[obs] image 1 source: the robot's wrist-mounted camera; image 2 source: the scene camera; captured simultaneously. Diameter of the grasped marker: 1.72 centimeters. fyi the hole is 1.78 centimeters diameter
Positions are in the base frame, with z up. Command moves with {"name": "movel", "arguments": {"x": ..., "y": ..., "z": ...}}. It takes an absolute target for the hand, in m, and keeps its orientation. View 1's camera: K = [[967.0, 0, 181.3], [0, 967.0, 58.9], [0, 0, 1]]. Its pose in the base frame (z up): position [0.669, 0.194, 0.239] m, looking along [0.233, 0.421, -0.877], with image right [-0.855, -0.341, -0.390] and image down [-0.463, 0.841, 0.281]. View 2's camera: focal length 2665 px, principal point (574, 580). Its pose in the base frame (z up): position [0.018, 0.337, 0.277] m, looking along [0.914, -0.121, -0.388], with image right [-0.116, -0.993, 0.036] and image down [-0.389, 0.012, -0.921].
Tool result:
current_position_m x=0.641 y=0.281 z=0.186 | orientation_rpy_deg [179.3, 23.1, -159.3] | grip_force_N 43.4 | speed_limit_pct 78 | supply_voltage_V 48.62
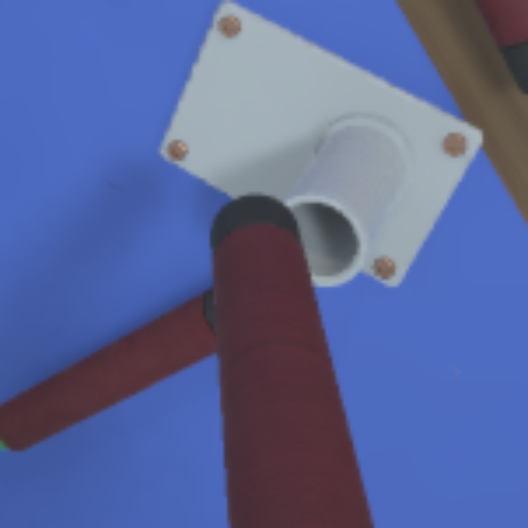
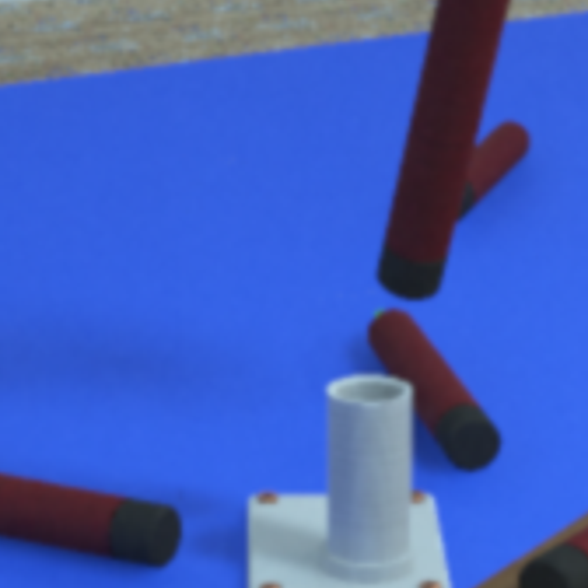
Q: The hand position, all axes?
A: x=0.641 y=0.281 z=0.186
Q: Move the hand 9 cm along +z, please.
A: {"name": "movel", "arguments": {"x": 0.641, "y": 0.281, "z": 0.276}}
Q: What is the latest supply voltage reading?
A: 48.62 V
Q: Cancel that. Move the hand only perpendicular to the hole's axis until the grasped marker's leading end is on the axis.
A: {"name": "movel", "arguments": {"x": 0.630, "y": 0.291, "z": 0.186}}
